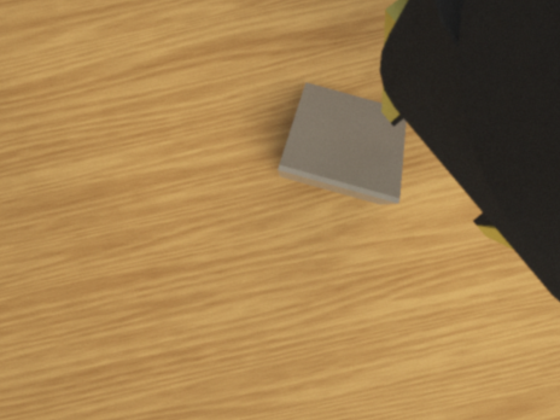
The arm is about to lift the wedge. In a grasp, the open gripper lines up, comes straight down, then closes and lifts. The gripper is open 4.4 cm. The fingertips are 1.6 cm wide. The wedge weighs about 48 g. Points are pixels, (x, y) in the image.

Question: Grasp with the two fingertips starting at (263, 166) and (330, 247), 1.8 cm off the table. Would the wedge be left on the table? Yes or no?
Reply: Yes
